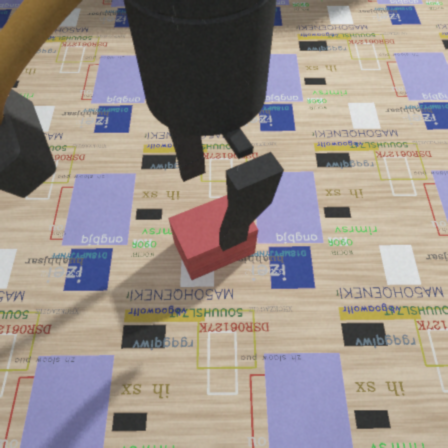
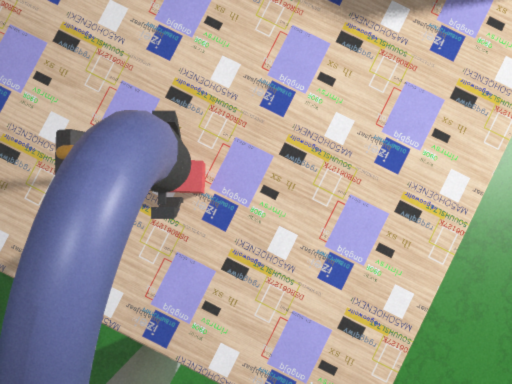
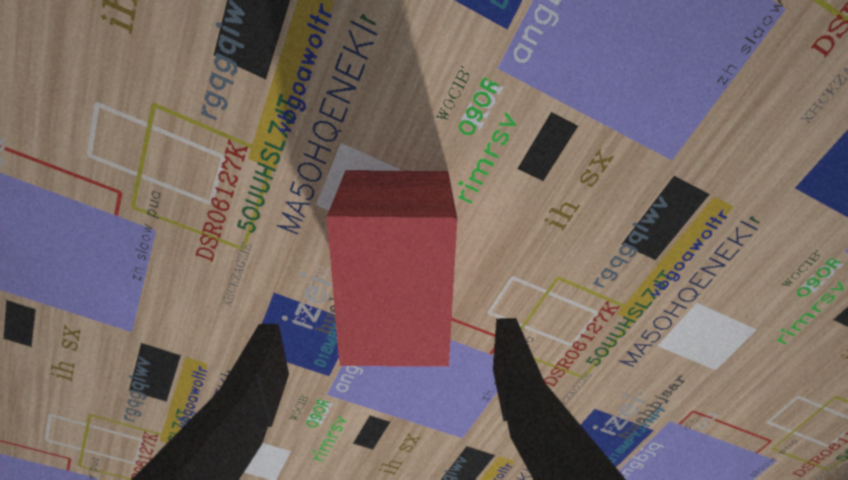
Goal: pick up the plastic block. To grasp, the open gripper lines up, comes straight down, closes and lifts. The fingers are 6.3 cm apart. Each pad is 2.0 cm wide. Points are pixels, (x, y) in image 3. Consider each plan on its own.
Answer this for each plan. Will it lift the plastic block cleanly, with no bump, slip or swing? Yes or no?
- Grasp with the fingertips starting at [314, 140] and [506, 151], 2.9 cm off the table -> No
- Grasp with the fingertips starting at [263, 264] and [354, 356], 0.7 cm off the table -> No
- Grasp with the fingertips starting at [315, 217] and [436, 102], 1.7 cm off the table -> No
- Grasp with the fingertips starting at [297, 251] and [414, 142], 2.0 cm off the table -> No
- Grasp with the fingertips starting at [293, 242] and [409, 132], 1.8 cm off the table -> No
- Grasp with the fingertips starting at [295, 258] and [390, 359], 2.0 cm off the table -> No
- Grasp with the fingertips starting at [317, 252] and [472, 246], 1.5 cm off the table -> Yes
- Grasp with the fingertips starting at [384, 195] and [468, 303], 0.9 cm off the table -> No
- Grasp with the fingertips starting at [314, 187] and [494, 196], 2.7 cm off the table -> Yes
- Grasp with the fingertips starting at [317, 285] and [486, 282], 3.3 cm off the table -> Yes
